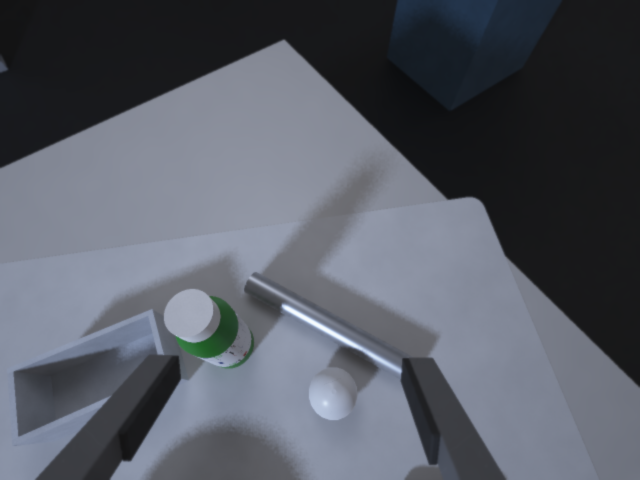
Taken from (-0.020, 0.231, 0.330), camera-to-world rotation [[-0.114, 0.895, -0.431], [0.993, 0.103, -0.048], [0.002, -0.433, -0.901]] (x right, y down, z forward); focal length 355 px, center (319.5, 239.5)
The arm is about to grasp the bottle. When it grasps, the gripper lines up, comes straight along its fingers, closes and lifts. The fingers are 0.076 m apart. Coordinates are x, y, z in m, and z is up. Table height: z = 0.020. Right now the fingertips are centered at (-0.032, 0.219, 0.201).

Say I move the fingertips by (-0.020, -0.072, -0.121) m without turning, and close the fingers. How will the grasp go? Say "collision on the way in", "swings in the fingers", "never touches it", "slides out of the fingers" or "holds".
holds

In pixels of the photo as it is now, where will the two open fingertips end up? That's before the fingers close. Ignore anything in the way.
(148, 342) and (259, 343)
